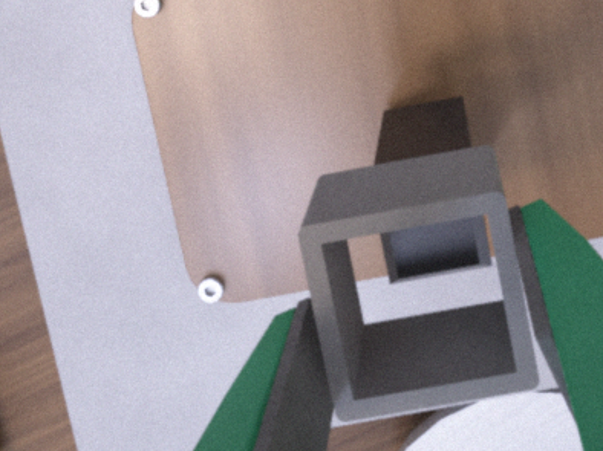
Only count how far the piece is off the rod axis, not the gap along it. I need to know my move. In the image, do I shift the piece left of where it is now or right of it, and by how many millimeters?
Right of it, 1.8 mm
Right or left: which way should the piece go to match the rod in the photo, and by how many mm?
Right, 1.8 mm
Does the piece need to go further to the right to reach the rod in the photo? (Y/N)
Y
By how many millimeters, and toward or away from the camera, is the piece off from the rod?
1.1 mm away from the camera.
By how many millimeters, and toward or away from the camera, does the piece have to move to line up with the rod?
1.1 mm toward the camera.
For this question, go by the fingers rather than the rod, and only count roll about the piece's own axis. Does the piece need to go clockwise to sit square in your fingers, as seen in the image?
No
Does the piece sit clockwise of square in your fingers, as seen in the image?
Yes
